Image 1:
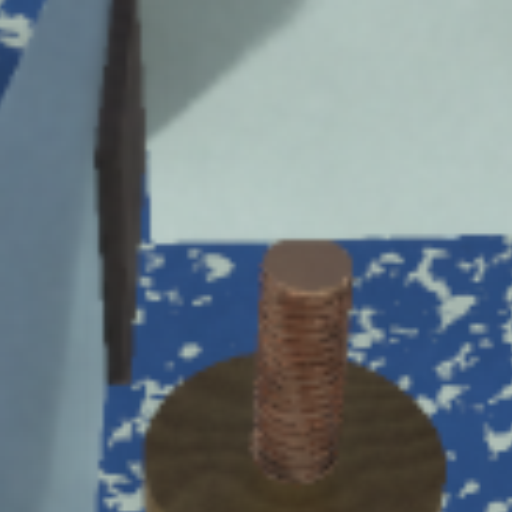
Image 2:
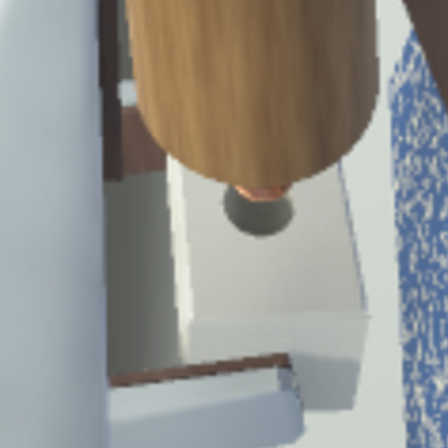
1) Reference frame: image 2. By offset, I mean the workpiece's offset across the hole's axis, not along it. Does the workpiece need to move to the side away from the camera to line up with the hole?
Yes
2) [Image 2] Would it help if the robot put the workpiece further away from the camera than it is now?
Yes
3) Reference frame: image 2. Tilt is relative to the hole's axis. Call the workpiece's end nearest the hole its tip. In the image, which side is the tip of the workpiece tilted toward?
Right
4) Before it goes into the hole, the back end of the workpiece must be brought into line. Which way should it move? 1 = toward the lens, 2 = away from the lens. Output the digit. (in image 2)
2
